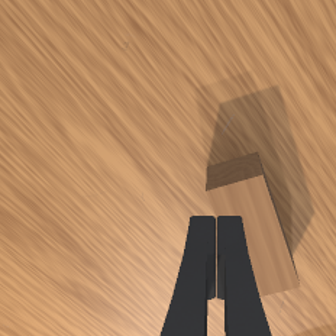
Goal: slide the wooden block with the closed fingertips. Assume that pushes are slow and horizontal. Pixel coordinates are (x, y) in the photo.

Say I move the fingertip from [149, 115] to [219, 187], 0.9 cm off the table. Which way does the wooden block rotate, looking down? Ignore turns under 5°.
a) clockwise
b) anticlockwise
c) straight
c
